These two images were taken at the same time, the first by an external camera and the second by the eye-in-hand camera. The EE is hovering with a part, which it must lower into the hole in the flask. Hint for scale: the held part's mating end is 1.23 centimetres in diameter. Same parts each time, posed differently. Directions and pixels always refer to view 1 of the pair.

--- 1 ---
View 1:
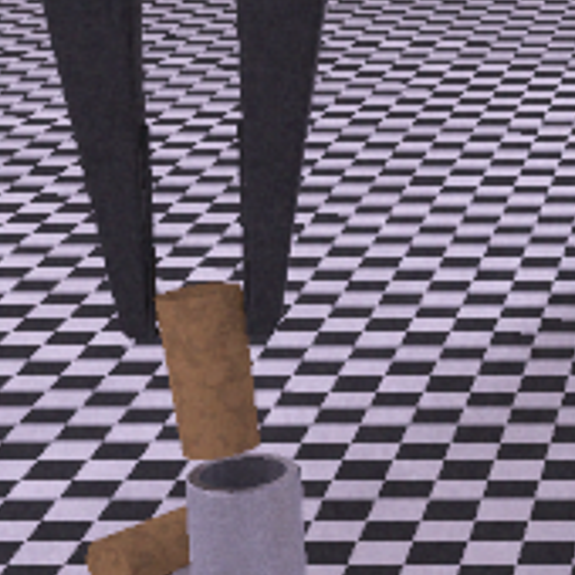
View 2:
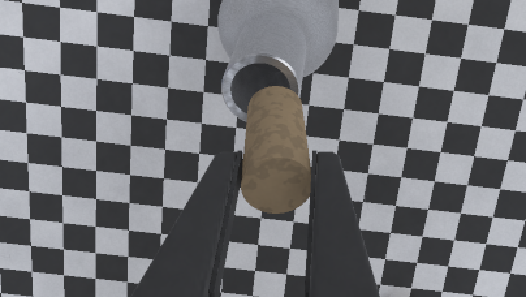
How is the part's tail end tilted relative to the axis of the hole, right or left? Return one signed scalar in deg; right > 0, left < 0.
-5

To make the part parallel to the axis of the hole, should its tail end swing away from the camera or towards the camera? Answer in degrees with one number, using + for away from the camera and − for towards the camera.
-8

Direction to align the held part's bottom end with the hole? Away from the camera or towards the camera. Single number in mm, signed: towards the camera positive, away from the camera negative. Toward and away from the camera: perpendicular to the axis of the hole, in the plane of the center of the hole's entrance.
+3.4

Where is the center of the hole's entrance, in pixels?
(243, 472)

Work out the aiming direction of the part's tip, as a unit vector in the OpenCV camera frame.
[0.11, 0.99, 0.13]

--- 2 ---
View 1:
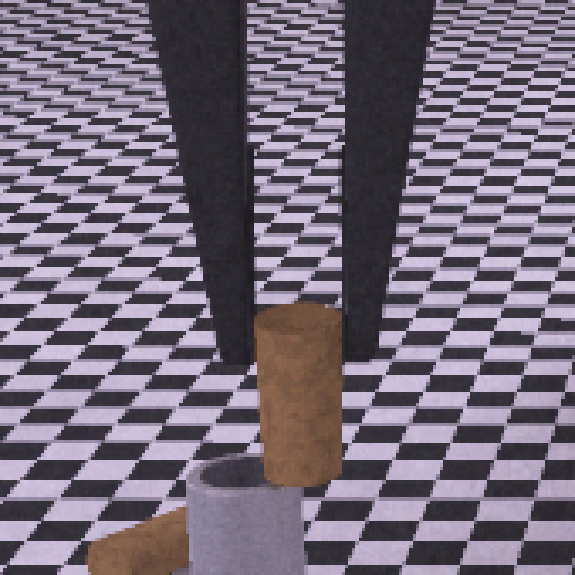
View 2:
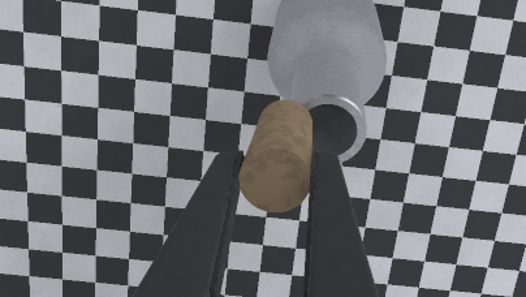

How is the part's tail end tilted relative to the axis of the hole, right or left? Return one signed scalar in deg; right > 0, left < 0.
+1

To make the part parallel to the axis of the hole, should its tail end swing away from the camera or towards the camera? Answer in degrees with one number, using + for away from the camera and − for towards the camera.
+3

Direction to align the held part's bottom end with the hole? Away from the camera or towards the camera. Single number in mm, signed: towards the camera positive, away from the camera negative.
-2.7

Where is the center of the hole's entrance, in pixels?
(243, 472)

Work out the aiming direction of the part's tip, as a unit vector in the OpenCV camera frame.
[-0.04, 0.96, 0.29]
